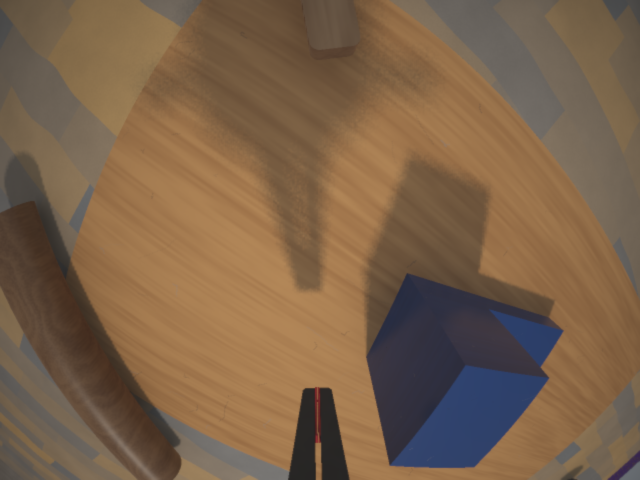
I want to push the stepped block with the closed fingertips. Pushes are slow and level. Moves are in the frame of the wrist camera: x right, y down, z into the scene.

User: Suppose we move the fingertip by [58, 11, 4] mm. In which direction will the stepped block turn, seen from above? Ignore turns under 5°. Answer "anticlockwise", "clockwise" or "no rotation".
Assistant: anticlockwise

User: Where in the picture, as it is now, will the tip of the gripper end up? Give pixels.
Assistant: [439, 399]

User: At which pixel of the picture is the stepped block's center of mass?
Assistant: [461, 363]

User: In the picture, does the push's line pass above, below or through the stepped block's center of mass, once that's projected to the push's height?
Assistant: Below it
